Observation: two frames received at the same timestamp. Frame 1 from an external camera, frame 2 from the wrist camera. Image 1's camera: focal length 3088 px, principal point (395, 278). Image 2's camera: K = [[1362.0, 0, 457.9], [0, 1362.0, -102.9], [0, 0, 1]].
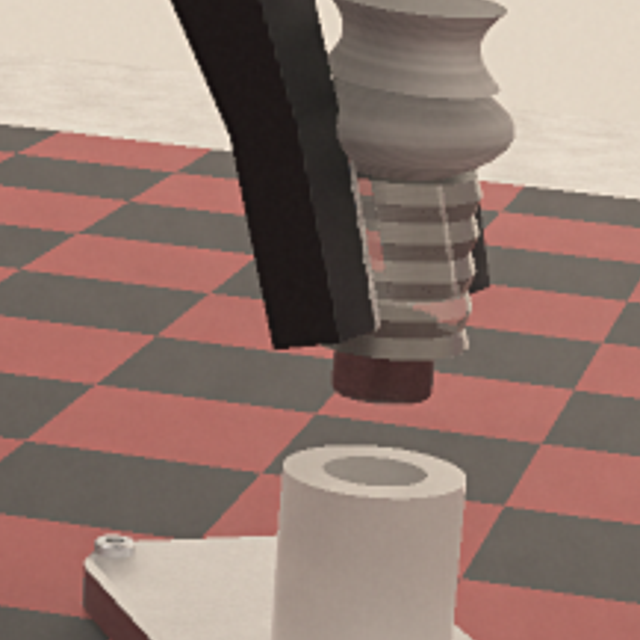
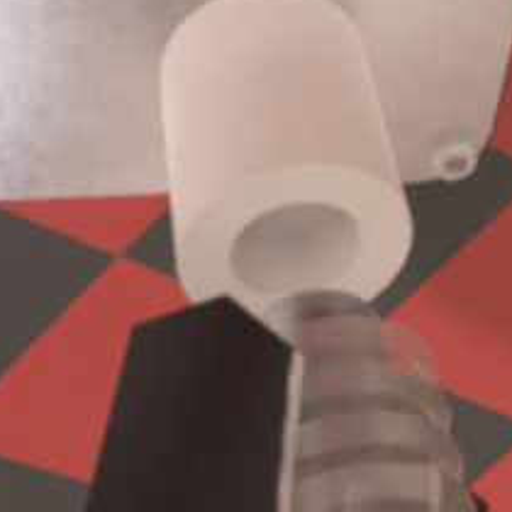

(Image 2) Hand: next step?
It's lined up and straight, so push it straight in.
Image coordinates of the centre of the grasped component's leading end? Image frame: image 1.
(381, 392)
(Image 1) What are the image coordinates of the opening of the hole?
(374, 471)
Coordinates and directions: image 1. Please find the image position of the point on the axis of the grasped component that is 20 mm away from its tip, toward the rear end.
(394, 243)
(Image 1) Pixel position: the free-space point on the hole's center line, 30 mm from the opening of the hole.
(393, 249)
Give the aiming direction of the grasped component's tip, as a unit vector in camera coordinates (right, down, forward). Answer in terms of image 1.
[-0.08, 0.97, 0.22]
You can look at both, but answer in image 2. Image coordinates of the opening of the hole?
(296, 250)
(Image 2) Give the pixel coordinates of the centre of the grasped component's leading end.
(311, 333)
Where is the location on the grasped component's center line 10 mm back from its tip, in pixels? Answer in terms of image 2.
(328, 421)
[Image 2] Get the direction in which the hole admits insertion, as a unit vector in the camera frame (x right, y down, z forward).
[-0.23, -0.54, 0.81]
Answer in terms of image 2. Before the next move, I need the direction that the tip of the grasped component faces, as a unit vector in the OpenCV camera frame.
[-0.23, -0.54, 0.81]
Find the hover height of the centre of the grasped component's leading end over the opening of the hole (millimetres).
10.8
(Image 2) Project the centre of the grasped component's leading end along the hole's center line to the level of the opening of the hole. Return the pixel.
(296, 250)
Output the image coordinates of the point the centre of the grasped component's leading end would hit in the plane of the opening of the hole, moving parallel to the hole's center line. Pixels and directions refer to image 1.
(374, 471)
